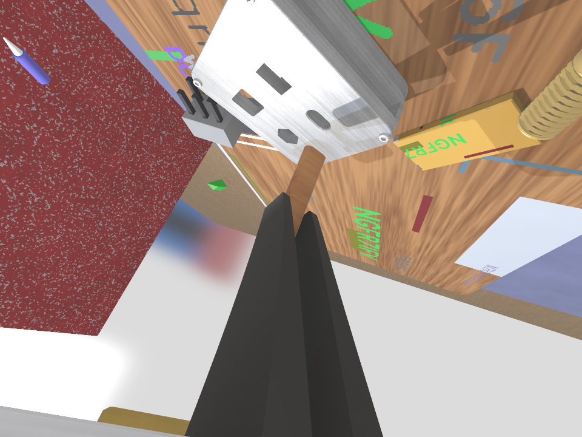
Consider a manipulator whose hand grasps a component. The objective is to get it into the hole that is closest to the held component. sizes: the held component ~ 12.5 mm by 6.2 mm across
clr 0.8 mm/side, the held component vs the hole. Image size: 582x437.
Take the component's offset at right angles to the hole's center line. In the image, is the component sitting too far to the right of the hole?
Yes
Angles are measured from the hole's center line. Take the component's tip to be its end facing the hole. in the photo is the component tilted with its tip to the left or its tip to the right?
left
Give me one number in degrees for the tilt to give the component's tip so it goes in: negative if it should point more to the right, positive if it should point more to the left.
-2°
